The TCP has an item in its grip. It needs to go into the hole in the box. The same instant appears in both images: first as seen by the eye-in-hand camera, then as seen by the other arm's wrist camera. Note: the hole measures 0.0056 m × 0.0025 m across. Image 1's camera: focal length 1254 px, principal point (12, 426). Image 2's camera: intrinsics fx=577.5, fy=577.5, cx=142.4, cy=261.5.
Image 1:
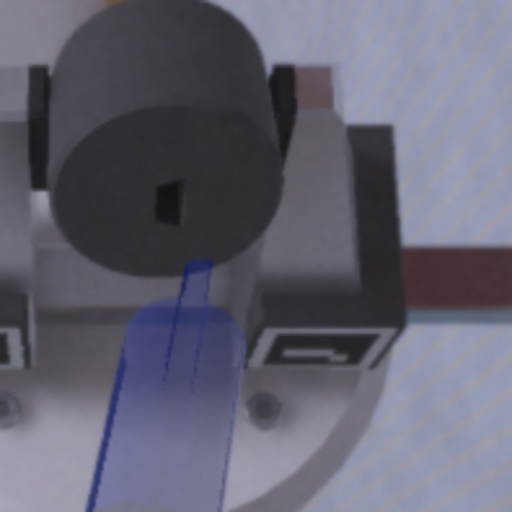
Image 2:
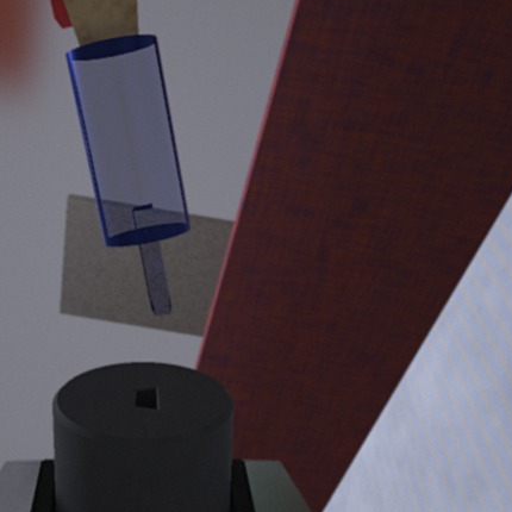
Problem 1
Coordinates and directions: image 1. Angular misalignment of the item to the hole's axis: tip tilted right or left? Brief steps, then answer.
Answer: Tip at (197, 275)
20 mm back along its center line: (164, 457)
If it were straight, that would be at (215, 462)
The difference has a component of 50.6 px left
At about 13.59 px/mm, that's 50.6 / 13.59 = 3.7 mm
Its tail end leans asin(3.7 / 20) = 11° that way, so its tip points right
Answer: right
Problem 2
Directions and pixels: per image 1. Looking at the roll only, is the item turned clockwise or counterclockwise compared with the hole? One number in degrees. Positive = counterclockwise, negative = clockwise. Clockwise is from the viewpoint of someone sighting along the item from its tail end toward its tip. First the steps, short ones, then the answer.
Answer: Across its tip, its midline runs from (187, 274) to (208, 276)
Matched to the hole, that would run from (187, 274) to (208, 276)
So it's rolled about 0°
Answer: 0
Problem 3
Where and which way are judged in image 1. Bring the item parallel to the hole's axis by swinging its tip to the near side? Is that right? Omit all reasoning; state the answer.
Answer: yes
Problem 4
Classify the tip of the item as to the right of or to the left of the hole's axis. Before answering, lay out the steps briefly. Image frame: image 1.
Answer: Tip at (197, 275), hole at (169, 204)
Gap along the axis ≈ 10.2 mm
Pushed straight in, it lands at (190, 195)
Its miss has a component of 21.6 px right
Scale that way ≈ 11.25 px/mm
Offset = 21.6 / 11.25 = 1.9 mm
Answer: right
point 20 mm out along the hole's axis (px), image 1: (182, 369)
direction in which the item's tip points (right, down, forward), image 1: [0.22, -0.75, 0.62]
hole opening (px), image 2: (146, 397)
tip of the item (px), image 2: (162, 310)
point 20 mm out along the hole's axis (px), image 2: (146, 227)
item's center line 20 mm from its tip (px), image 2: (128, 133)
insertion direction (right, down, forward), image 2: [0.00, 0.98, 0.22]
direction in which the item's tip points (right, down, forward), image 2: [0.19, 0.96, 0.20]
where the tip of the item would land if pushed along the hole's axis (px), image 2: (161, 393)
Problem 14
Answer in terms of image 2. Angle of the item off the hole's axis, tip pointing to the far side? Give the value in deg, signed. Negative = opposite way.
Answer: 0
